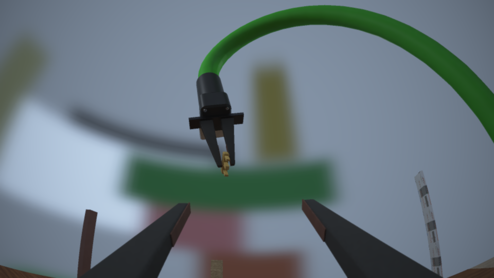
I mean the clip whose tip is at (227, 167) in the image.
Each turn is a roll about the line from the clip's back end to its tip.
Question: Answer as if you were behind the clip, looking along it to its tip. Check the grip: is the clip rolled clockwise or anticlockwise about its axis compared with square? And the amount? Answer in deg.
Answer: 12° anticlockwise

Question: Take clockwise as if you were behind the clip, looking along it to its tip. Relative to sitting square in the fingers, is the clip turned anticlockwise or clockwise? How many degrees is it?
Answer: 12° anticlockwise

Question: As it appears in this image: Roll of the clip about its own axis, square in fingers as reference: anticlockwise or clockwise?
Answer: clockwise

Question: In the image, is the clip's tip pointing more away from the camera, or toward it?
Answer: toward
